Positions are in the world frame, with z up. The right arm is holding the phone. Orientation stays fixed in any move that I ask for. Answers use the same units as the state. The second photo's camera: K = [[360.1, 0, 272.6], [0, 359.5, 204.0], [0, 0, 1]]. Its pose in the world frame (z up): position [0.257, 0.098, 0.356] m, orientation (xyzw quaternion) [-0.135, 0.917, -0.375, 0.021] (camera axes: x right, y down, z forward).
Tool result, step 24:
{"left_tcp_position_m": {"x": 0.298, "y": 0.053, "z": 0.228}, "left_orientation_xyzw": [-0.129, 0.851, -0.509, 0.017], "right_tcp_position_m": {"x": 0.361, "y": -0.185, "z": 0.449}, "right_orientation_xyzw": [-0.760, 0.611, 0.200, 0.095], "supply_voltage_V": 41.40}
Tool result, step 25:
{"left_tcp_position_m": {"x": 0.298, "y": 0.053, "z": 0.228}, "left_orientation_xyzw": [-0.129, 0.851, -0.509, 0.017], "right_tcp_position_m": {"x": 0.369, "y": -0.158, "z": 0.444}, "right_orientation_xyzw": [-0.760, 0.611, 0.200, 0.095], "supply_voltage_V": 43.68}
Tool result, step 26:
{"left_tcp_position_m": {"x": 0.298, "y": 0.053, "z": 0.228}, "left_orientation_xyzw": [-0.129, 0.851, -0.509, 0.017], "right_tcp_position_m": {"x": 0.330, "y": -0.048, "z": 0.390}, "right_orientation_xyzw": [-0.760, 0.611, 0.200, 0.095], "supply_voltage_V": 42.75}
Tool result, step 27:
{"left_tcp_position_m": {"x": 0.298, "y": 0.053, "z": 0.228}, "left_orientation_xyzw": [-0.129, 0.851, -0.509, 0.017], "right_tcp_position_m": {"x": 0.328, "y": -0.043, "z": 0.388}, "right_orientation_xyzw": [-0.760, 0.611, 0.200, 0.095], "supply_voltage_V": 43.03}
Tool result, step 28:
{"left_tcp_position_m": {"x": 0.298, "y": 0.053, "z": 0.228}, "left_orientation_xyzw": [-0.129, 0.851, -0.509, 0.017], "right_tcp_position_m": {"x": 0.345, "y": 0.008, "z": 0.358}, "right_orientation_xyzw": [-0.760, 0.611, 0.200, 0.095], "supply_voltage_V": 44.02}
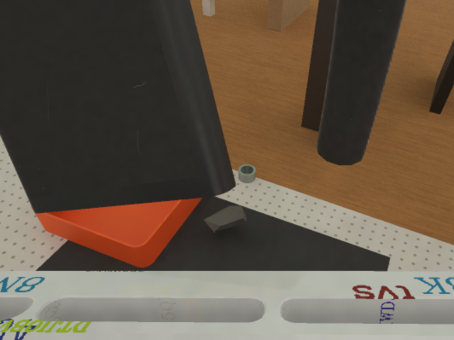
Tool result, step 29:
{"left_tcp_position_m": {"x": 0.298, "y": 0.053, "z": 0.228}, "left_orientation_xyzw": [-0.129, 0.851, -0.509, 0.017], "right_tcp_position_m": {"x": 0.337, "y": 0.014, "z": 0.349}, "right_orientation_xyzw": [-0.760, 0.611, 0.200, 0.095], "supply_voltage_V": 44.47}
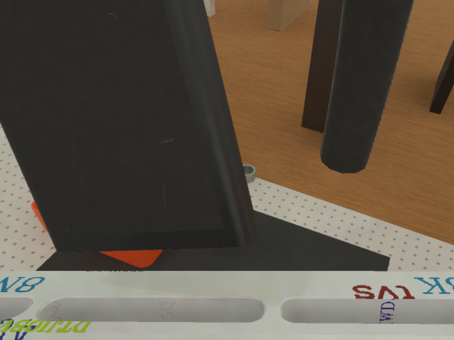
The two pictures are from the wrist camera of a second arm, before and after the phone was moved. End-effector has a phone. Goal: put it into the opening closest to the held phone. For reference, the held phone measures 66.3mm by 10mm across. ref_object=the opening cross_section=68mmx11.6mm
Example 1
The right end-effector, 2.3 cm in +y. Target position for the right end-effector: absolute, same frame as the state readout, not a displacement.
{"x": 0.337, "y": 0.037, "z": 0.349}
